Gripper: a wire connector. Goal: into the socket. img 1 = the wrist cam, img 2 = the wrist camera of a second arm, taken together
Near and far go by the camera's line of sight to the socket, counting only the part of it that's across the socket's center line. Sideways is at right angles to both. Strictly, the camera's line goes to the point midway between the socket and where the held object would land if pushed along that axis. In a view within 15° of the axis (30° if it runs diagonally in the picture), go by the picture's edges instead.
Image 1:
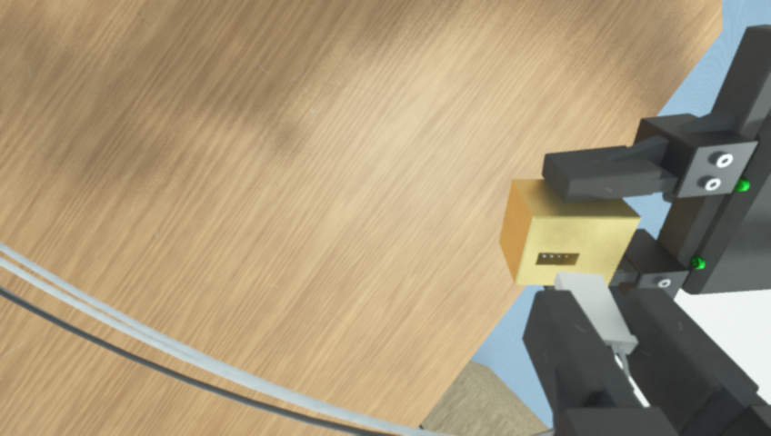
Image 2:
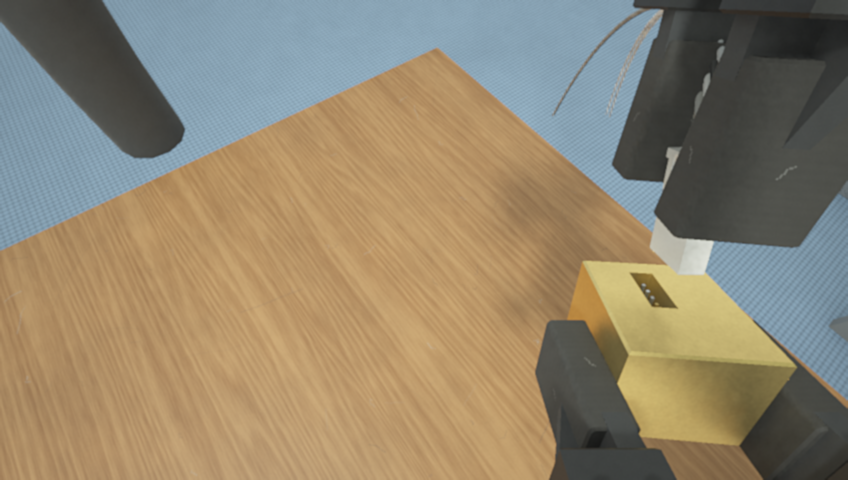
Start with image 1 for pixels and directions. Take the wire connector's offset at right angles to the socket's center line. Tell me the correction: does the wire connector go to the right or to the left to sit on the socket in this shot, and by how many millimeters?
To the left, 2 millimeters
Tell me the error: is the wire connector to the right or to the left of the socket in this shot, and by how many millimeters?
To the right, 2 millimeters
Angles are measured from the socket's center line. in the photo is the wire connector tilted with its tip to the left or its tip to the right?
right
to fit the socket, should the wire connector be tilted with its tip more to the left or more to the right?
left
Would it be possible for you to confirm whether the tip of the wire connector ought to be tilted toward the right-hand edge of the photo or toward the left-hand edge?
It ought to be tilted toward the left-hand edge.
